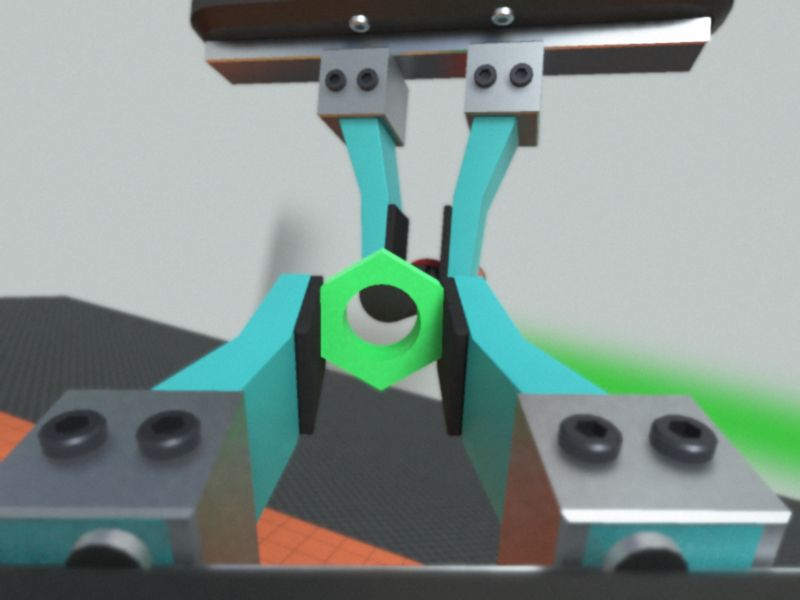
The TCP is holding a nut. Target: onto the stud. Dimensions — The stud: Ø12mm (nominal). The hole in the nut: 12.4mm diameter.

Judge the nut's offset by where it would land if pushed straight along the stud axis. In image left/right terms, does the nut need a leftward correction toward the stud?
Yes

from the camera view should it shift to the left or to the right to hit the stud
to the left

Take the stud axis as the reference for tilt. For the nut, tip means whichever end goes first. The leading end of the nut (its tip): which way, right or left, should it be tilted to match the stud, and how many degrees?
Right, 14°

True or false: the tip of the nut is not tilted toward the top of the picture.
False

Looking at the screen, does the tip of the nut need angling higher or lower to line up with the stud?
Lower

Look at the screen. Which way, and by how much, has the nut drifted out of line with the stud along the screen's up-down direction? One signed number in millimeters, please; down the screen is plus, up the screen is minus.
+2.7 mm

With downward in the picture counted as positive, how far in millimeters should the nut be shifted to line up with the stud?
-2.7 mm
